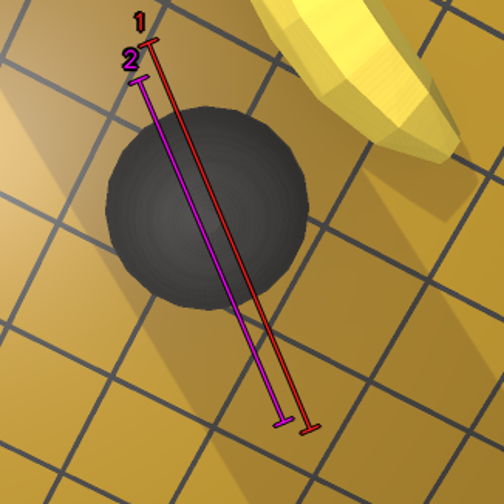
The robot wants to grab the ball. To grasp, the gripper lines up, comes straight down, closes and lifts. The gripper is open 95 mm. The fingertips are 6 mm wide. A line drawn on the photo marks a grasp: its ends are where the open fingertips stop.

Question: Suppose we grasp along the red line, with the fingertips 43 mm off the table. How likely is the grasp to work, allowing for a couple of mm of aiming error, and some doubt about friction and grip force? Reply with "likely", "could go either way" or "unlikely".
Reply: unlikely
